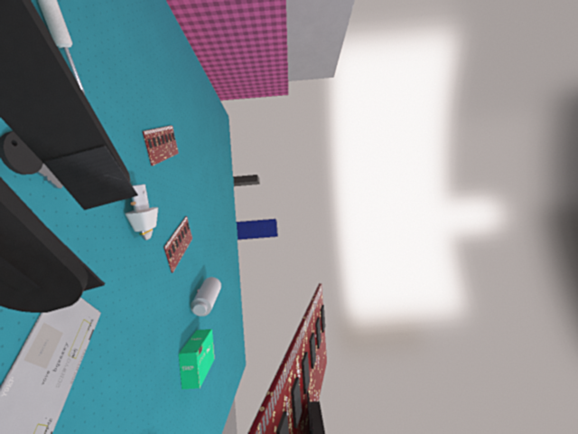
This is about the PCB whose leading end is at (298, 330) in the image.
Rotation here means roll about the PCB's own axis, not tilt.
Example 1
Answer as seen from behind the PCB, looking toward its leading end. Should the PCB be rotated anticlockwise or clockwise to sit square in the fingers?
clockwise
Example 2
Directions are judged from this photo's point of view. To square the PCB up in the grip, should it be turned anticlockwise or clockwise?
anticlockwise
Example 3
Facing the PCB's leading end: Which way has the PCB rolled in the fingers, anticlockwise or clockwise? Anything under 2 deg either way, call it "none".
clockwise
